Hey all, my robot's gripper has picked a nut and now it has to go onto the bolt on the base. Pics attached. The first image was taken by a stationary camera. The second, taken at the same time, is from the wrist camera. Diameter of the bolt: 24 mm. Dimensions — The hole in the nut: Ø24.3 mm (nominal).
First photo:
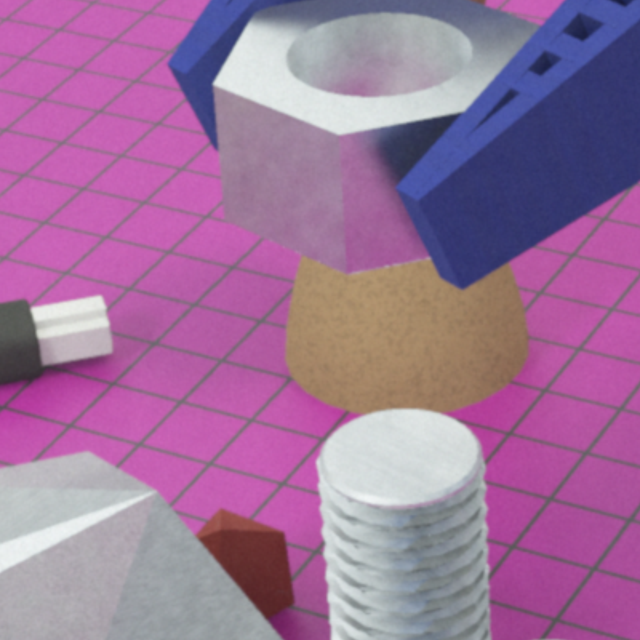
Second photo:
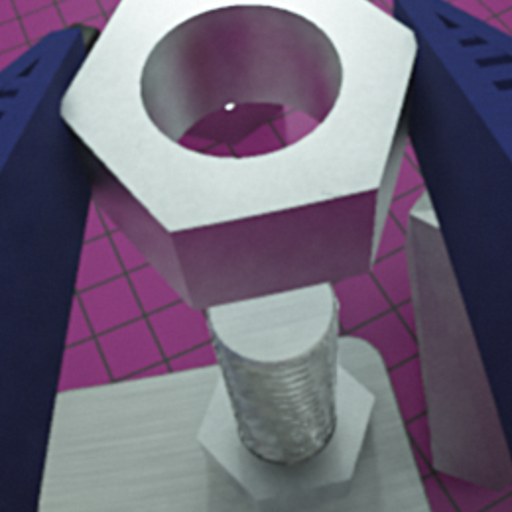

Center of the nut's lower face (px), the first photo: (384, 191)
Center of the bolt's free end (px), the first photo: (400, 452)
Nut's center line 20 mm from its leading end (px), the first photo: (378, 56)
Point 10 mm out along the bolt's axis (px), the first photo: (396, 394)
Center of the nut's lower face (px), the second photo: (253, 170)
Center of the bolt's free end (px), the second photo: (271, 305)
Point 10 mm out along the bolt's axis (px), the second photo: (267, 280)
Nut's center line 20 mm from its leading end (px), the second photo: (240, 76)
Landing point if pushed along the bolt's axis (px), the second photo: (271, 306)
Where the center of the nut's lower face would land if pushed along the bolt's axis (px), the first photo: (400, 452)
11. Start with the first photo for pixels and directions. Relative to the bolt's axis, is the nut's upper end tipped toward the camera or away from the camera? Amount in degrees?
Away, 1°
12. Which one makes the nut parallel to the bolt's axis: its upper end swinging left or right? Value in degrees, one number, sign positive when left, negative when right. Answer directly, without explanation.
+1
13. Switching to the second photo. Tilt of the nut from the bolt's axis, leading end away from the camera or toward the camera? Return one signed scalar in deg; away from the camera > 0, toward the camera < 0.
+1
